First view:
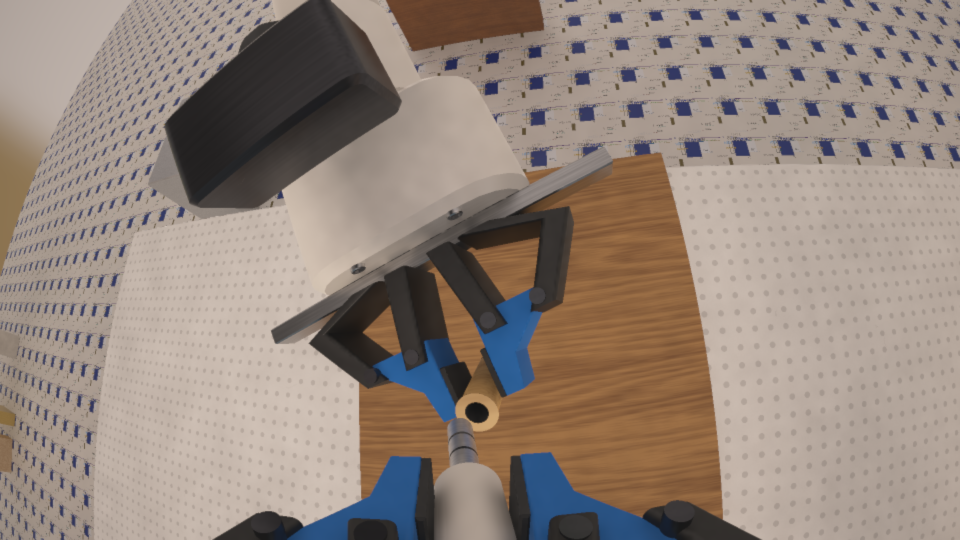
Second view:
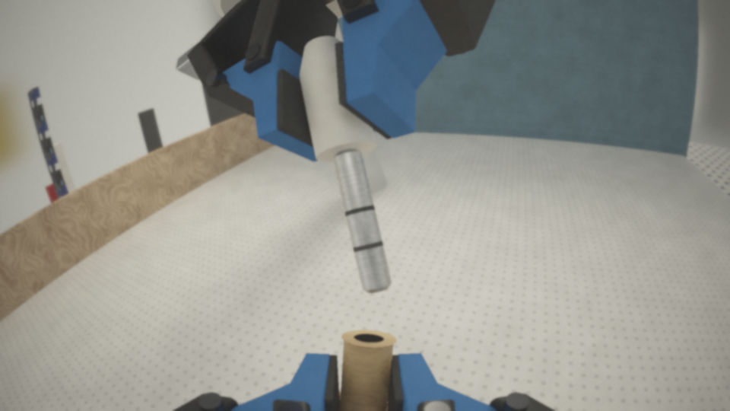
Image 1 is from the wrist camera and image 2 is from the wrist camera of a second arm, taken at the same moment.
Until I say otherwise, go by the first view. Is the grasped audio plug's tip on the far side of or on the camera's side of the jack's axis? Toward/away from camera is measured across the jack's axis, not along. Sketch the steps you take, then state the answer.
The first view: tip at (459,427), jack at (476,412)
The second view: tip at (378,290), jack at (368,338)
Let g be the gap along the axis, d the offset away from the first view's camera, and s the offset to the right in the first view
s ≈ -2.6 mm
In the first view it looks 5.2 mm out along the axis: 0.52 g + 0.85 d + 0.02 s = 5.2
In the second view it looks 10.1 mm out along the axis: 0.95 g + 0.22 d + 0.23 s = 10.1
Solving: g = 11.5 mm, d = -0.8 mm
Final answer: Camera's side

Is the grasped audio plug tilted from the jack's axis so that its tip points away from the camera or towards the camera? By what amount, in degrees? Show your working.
Tip at (459,427)
30 mm back along its center line: (468,491)
If it were straight, that would be at (426,502)
The difference has a component of 21.6 px towards the camera
At about 3.65 px/mm, that's 21.6 / 3.65 = 5.9 mm
Its back end leans asin(5.9 / 30) = 11° that way, so its tip points away from the camera
Final answer: Away, 11 degrees

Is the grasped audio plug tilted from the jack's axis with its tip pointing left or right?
Left
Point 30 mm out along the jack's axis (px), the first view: (450,477)
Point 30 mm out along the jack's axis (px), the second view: (378,202)
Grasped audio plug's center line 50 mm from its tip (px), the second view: (328,71)
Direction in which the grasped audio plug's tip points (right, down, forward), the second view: [0.23, 0.97, -0.10]
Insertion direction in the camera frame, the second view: [-0.07, 1.00, -0.07]
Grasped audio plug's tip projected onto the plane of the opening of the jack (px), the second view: (374,342)
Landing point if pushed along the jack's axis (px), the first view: (469,406)

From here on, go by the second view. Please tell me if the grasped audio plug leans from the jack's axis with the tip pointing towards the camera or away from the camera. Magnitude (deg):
Towards, 1 degree
